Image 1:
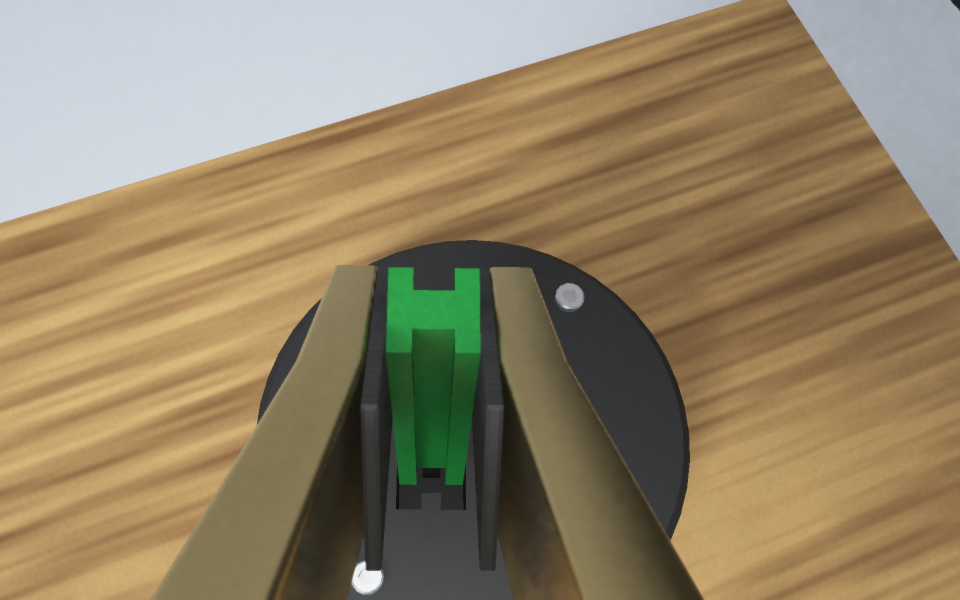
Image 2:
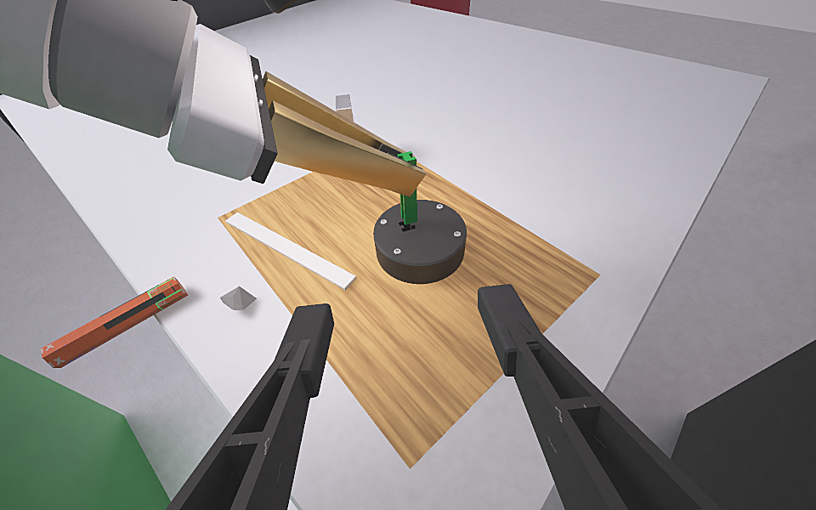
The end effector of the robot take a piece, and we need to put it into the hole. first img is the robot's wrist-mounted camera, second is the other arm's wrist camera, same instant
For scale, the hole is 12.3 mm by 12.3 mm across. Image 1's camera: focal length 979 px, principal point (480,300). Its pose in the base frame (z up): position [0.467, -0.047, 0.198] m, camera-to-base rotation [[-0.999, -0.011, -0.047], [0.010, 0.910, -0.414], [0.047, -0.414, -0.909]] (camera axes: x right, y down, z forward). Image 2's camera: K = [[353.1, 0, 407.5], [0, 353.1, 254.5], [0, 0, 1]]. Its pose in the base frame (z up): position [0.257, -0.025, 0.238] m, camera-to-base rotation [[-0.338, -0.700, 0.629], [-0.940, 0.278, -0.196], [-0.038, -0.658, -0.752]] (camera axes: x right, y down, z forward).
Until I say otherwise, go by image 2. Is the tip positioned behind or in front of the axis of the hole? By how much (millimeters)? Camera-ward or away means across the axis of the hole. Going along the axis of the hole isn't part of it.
0.7 mm behind
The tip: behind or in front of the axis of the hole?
behind
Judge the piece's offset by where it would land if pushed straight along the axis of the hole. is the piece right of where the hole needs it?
yes
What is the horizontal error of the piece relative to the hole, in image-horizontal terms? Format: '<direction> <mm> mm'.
right 2.0 mm
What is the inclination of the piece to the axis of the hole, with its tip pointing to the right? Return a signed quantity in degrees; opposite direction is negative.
0
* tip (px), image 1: (431,454)
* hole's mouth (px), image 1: (431,475)
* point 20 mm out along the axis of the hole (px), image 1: (431,443)
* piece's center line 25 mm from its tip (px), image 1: (432,408)
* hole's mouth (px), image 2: (407,225)
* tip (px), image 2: (409,219)
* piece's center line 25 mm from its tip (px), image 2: (408,196)
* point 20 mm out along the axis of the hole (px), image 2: (406,207)
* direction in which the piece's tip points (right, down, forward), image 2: [0.03, 0.66, 0.75]
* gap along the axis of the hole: 6.5 mm
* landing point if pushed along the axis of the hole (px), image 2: (409,224)
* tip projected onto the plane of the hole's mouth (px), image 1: (431,463)
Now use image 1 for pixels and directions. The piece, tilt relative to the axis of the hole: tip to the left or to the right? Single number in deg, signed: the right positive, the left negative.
0
